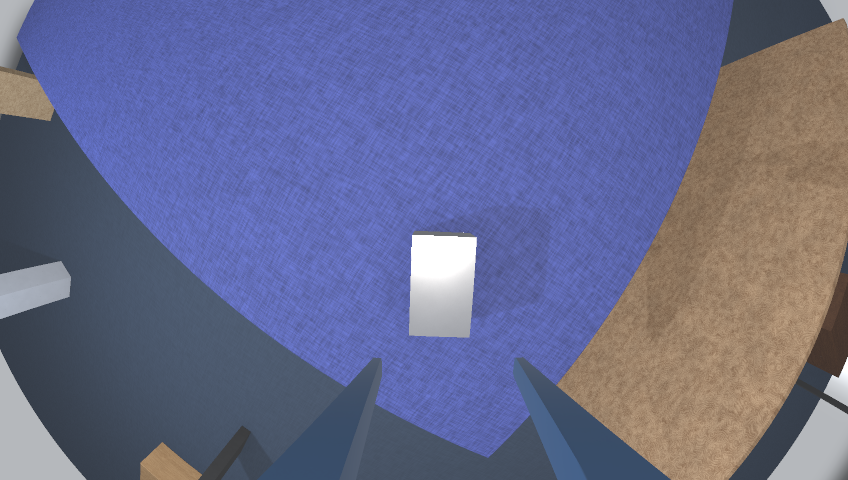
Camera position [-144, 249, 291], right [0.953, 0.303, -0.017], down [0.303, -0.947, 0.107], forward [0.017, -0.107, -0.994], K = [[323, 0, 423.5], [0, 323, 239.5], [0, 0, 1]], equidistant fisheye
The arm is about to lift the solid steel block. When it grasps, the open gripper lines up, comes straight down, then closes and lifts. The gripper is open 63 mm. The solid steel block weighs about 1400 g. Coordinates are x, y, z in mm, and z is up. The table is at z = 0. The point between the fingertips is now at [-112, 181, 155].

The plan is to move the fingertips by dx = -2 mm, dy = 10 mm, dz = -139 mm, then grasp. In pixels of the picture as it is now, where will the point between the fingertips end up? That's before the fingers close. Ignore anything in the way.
[441, 280]

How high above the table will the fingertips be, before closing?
15 mm

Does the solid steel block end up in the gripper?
Yes.

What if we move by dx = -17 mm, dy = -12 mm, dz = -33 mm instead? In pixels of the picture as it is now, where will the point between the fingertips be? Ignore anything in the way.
[411, 349]

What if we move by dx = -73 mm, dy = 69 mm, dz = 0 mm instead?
[338, 176]

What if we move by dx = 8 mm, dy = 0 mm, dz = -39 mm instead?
[458, 339]
